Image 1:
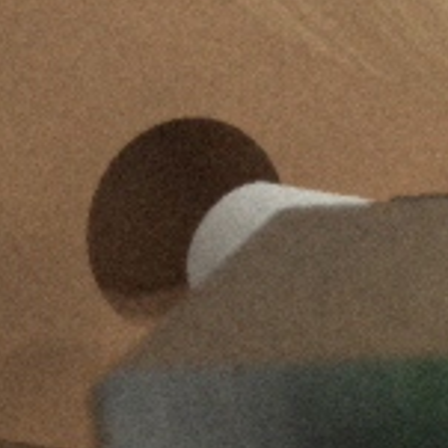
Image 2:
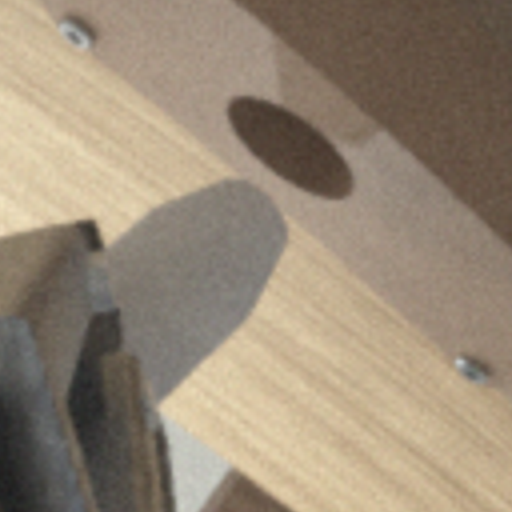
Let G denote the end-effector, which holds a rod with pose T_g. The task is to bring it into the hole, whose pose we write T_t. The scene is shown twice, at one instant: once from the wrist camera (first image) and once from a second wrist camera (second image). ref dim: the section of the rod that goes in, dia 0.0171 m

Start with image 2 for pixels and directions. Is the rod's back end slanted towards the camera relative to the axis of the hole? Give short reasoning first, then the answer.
If it were straight, the rod would be seen about 70° from end-on
It's seen about 58° from end-on
Its back end leans 70 - 58 = 12° towards the camera, so its tip points away from the camera
=> yes

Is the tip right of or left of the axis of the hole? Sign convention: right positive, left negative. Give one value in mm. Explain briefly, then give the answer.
Tip at (252, 215), hole at (289, 149)
Gap along the axis ≈ 9.9 mm
Pushed straight in, it lands at (296, 155)
Its miss has a component of 8.8 px right
Scale that way ≈ 8.11 px/mm
Offset = 8.8 / 8.11 = 1.1 mm
=> 1.1

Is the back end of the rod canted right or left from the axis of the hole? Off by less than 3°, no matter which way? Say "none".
left
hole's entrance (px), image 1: (191, 229)
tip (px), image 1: (245, 247)
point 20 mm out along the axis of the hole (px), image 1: (330, 278)
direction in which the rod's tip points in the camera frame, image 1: [-0.73, -0.46, 0.50]
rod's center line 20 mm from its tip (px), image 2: (141, 316)
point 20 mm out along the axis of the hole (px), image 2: (197, 273)
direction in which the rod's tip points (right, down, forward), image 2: [0.70, -0.65, 0.30]
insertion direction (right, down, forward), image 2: [0.60, -0.79, 0.09]
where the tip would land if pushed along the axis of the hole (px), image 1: (181, 224)

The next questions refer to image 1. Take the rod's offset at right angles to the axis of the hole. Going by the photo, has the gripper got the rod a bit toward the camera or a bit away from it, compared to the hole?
A bit toward the camera, 1.1 mm.
